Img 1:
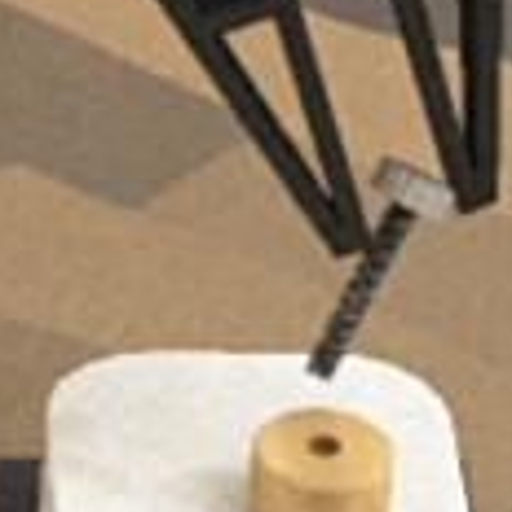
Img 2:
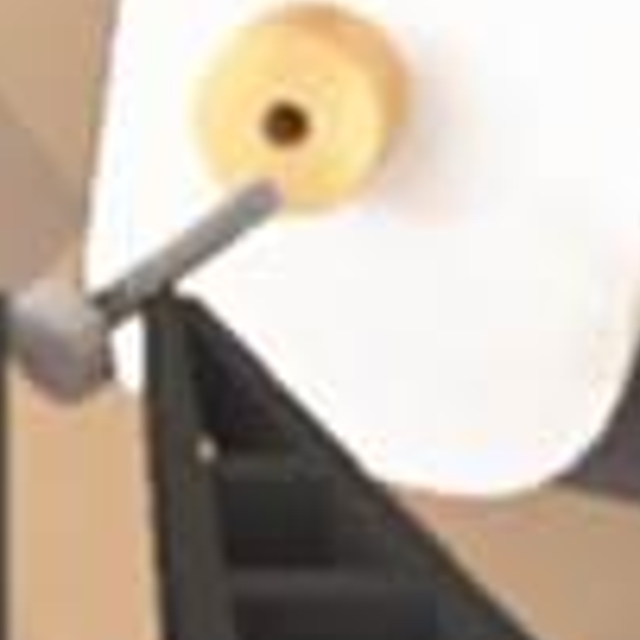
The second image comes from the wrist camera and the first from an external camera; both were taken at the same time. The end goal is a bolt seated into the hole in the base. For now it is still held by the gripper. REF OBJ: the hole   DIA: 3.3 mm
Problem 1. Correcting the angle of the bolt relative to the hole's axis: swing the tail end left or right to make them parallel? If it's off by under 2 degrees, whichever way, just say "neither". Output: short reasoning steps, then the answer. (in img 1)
Tip at (317, 376)
10 mm back along its center line: (369, 273)
If it were straight, that would be at (326, 279)
The difference has a component of 42.6 px right
At about 11.61 px/mm, that's 42.6 / 11.61 = 3.7 mm
Its tail end leans asin(3.7 / 10) = 22° that way, so its tip points left
Answer: Left
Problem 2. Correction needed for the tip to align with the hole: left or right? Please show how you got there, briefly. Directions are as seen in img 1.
Tip at (317, 376), hole at (323, 446)
Gap along the axis ≈ 5.7 mm
Pushed straight in, it lands at (311, 429)
Its miss has a component of 13.6 px left
Scale that way ≈ 11.41 px/mm
Offset = 13.6 / 11.41 = 1.2 mm
Answer: Right
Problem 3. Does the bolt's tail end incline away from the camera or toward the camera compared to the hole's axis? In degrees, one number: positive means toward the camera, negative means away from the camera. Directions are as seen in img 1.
-26
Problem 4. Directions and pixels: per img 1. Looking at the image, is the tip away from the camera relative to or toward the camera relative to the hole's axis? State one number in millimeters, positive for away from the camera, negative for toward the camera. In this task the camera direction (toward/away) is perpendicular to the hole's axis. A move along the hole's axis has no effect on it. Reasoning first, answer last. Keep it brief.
Img 1: tip at (317, 376), hole at (323, 446)
Img 2: tip at (269, 192), hole at (285, 125)
Let g be the gap along the axis, d the offset away from img 1's camera, and s the offset to the right in img 1
s ≈ -1.2 mm
In img 1 it looks 6.0 mm out along the axis: 0.82 g + 0.57 d = 6.0
In img 2 it looks 3.7 mm out along the axis: 0.37 g + 0.86 d + 0.35 s = 3.7
Solving: g = 5.7 mm, d = 2.3 mm
Answer: +2.3
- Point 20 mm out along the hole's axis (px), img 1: (343, 252)
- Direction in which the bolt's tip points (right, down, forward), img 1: [-0.44, 0.85, 0.28]
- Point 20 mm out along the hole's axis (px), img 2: (198, 223)
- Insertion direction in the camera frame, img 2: [0.34, -0.37, 0.86]
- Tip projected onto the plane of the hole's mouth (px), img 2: (291, 165)
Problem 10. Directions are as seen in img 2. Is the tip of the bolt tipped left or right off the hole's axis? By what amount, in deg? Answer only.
27 degrees right
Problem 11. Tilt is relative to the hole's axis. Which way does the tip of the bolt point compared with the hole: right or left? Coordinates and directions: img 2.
Right
